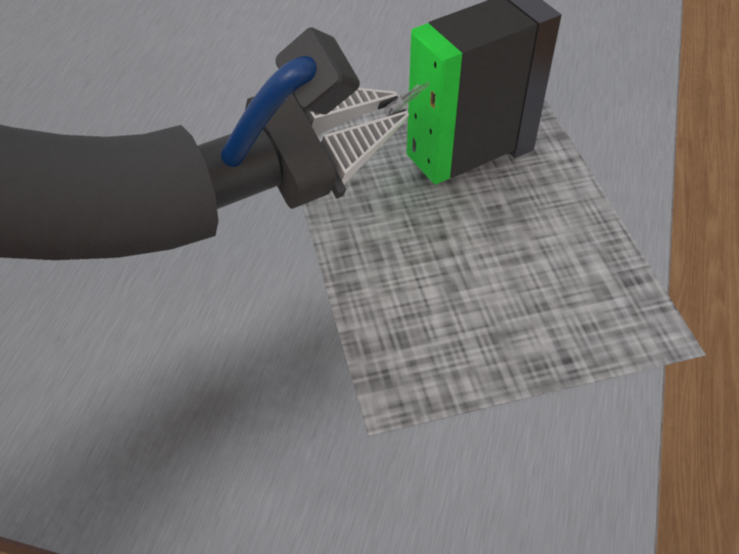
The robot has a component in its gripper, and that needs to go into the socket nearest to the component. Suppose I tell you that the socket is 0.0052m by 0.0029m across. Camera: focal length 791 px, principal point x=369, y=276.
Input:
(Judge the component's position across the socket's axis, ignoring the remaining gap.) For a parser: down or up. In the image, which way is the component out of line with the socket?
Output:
down
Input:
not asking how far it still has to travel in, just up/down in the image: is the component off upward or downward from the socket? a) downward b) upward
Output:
a
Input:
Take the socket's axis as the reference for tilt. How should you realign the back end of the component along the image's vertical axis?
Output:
Tilt it up
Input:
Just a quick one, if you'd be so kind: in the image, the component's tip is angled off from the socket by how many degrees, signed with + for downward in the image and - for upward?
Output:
-8.6°
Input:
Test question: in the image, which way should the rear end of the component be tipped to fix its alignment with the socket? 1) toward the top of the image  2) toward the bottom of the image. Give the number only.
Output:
1
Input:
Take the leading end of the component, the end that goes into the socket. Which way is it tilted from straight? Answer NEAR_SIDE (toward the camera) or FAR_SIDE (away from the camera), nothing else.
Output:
FAR_SIDE
